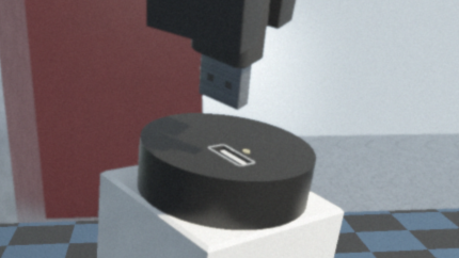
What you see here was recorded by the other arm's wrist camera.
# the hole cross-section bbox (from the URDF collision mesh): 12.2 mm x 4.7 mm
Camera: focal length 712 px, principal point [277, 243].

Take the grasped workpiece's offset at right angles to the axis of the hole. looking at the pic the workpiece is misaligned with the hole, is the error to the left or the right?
to the left
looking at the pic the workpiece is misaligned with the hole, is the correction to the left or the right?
to the right
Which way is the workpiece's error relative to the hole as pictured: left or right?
Left
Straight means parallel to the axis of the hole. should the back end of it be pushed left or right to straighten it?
right
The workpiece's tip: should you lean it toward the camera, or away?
toward
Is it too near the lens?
Yes
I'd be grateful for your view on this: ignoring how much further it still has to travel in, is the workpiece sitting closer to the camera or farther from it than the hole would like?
closer
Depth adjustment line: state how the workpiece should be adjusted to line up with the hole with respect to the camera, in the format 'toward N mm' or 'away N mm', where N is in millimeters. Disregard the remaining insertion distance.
away 3.0 mm
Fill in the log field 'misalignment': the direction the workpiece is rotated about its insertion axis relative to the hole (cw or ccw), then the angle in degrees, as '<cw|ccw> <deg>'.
ccw 16
